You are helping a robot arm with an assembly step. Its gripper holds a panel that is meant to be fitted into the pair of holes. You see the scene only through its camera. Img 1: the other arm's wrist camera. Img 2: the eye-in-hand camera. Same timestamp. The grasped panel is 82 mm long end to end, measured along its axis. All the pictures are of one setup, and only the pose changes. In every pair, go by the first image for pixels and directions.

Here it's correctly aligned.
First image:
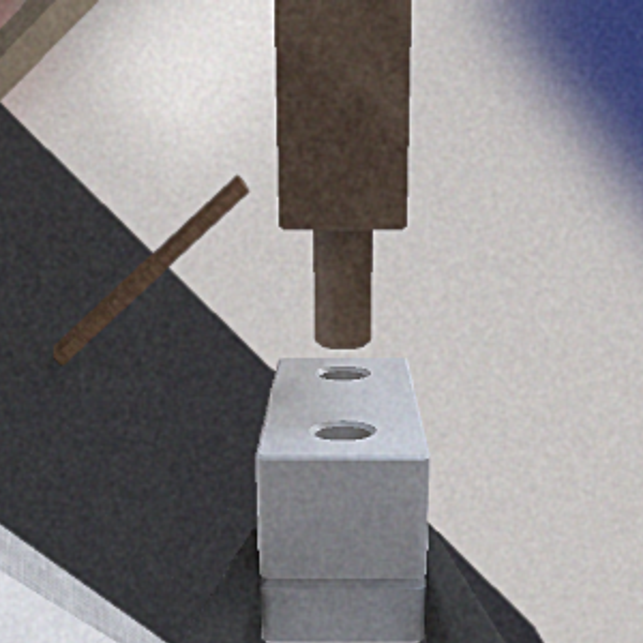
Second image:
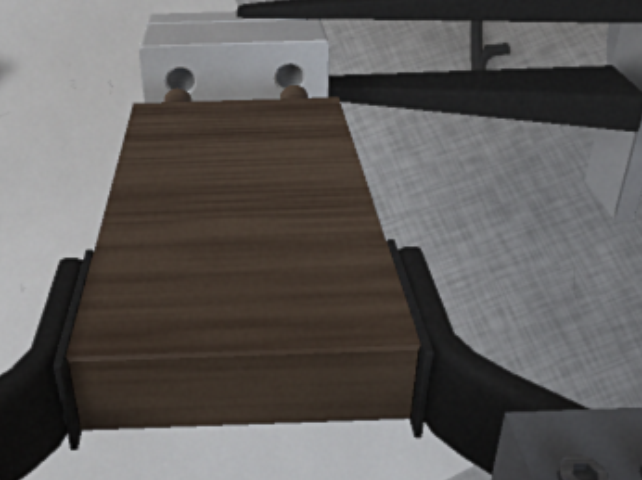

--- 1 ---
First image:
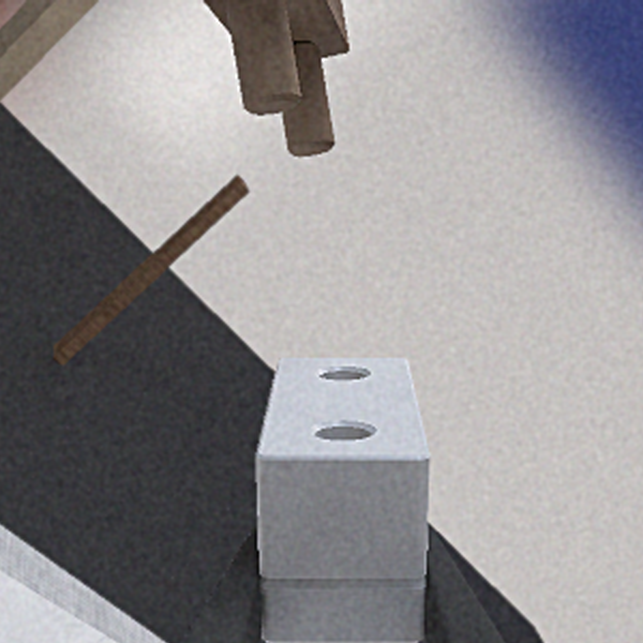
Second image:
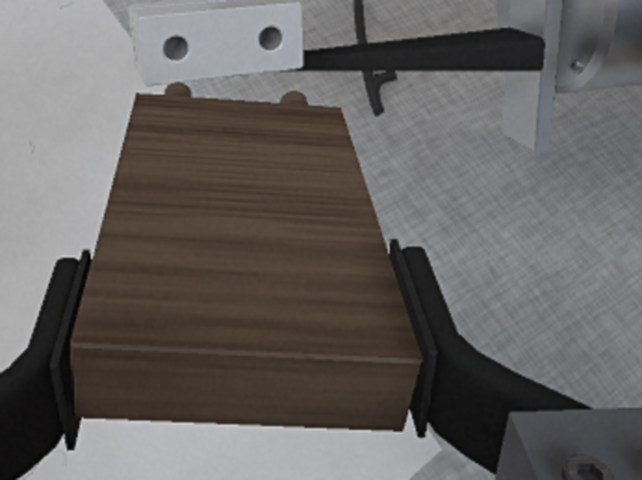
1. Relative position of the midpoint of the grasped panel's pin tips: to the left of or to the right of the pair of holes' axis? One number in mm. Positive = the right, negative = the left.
-5.7

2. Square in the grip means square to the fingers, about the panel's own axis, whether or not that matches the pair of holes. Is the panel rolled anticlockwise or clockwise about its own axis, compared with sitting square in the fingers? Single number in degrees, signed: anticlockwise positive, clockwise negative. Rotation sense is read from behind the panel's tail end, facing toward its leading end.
-6

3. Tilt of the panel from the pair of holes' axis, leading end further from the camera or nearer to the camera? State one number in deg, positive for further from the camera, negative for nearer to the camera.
-15

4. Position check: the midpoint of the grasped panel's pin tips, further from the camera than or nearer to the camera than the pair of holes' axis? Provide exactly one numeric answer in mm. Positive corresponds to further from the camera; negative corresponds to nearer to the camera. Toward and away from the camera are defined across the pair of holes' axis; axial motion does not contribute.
5.5

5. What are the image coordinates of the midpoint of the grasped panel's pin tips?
(294, 132)

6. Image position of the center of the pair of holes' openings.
(342, 399)

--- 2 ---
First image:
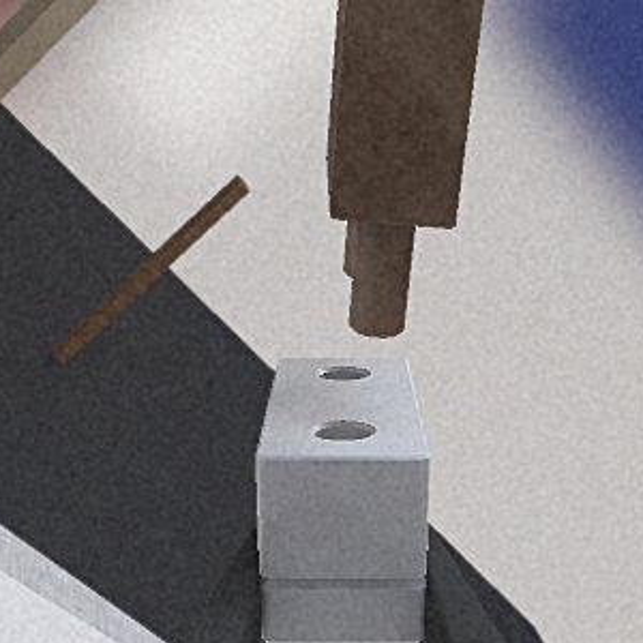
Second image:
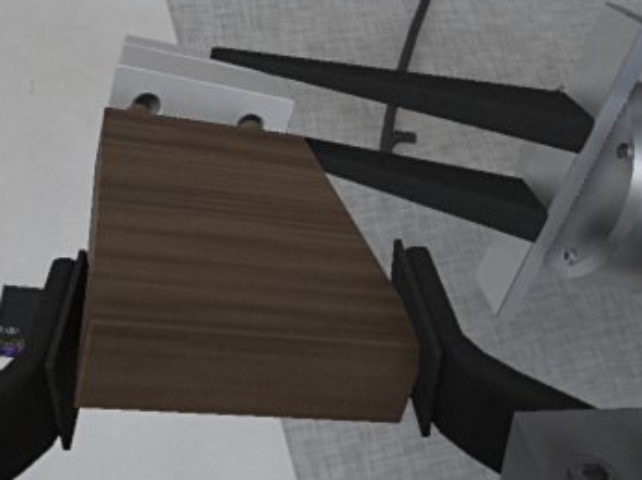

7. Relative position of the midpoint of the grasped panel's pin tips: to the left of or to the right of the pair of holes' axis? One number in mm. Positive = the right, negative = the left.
3.4

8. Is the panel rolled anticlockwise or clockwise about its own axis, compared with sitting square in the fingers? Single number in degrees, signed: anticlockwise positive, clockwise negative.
-14

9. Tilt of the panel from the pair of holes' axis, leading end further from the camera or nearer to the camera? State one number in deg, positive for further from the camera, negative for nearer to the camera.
4

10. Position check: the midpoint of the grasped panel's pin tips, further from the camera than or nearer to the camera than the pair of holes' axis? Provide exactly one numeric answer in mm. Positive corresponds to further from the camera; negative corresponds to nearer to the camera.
2.4

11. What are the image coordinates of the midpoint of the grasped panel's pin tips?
(370, 301)

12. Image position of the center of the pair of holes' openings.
(342, 399)

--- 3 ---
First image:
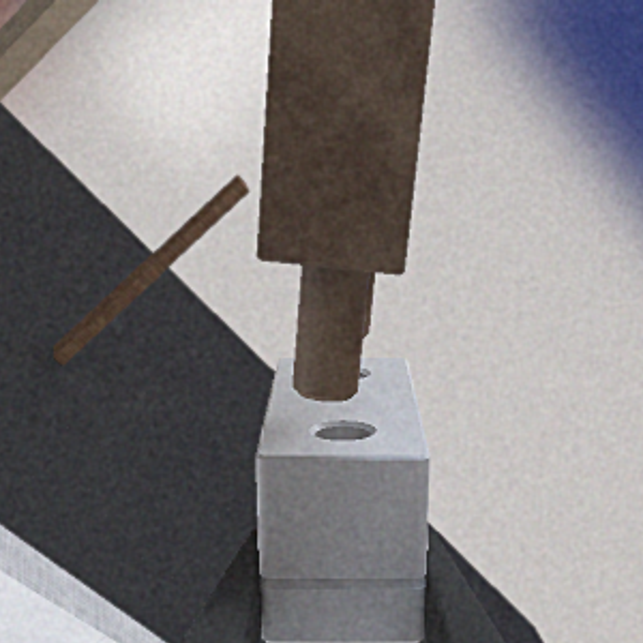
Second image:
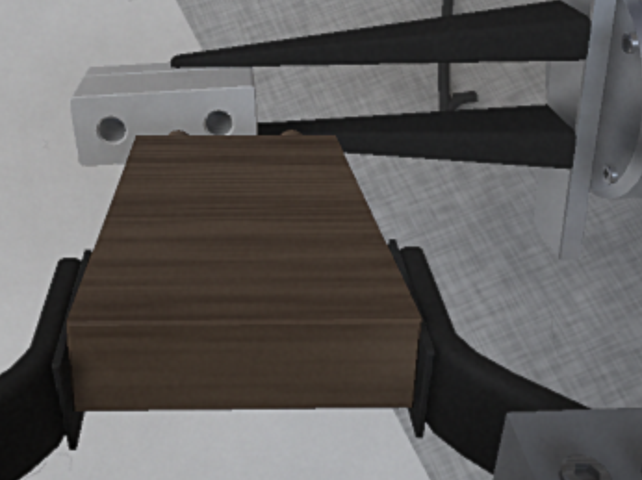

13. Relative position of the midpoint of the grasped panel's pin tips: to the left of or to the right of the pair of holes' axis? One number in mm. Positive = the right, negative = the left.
-1.0

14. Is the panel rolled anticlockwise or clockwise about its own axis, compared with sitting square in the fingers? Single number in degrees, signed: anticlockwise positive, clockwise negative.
-2

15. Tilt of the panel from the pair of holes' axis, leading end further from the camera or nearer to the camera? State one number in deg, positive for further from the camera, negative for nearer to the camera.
0

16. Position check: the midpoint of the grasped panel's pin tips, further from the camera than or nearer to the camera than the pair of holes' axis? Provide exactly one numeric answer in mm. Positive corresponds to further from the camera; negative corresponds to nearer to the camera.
-17.1

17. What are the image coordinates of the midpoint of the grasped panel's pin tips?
(334, 361)

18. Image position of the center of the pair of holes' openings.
(342, 399)
